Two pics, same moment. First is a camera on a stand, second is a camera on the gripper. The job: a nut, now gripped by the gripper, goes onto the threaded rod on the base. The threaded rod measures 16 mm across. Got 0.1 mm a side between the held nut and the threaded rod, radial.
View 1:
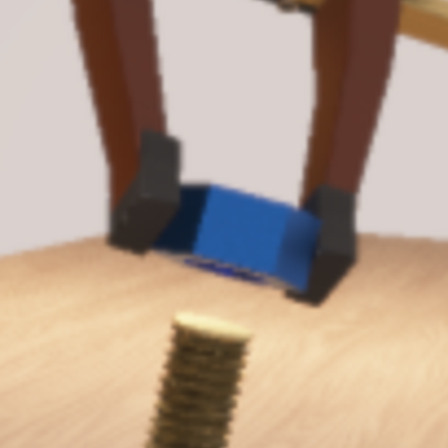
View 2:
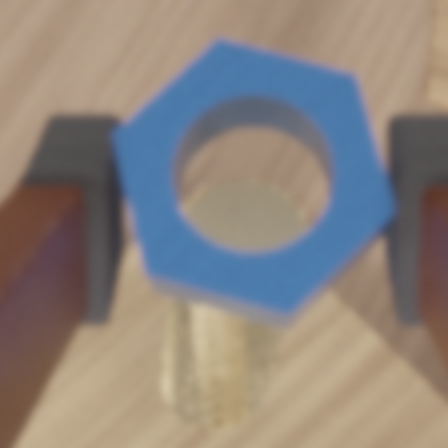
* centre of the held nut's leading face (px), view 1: (226, 272)
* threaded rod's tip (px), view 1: (214, 325)
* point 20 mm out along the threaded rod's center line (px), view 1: (238, 221)
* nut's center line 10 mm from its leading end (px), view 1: (240, 219)
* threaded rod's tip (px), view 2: (245, 237)
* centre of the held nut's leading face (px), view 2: (254, 199)
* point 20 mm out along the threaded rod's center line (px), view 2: (263, 161)
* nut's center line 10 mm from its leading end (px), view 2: (253, 179)
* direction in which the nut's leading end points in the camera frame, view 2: [0.00, 0.32, 0.95]
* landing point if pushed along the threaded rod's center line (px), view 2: (246, 236)
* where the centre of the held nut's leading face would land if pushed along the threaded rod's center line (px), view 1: (214, 325)

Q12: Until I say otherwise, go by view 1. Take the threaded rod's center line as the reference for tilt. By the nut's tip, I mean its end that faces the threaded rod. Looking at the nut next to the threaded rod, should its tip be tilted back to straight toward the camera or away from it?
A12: Its tip should be tilted back away from the camera.

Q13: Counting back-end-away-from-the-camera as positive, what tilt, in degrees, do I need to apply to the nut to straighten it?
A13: -14 degrees

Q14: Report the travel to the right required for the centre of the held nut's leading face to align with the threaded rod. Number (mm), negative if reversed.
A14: 0.0
